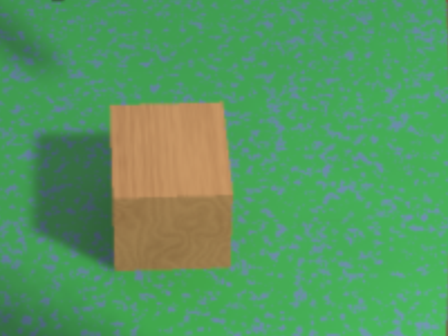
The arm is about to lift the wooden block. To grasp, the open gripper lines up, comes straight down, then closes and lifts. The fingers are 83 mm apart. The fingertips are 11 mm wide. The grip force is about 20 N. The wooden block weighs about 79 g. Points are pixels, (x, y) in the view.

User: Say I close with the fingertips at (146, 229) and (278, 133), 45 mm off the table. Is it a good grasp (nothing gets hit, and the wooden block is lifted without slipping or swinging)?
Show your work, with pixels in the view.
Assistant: Way in: clear.
Between the pads: nothing. They close 2 mm short of it.
Answer: No.
